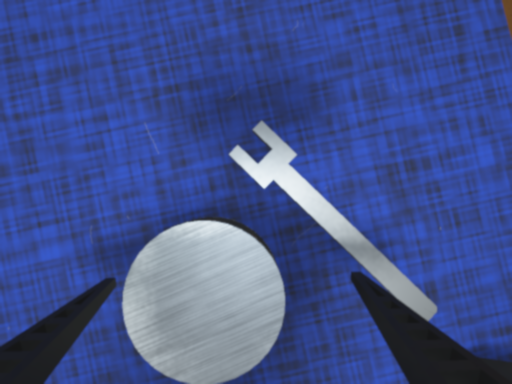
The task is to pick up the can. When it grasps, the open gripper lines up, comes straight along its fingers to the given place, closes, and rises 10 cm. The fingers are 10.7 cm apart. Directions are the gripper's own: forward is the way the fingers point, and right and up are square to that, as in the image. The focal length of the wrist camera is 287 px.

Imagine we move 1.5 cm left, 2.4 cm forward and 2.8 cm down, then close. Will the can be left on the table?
No

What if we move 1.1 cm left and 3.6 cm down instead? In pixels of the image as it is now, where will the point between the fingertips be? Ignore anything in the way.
(214, 345)

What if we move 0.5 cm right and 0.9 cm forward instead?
(244, 268)

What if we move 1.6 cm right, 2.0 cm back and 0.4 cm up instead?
(271, 295)
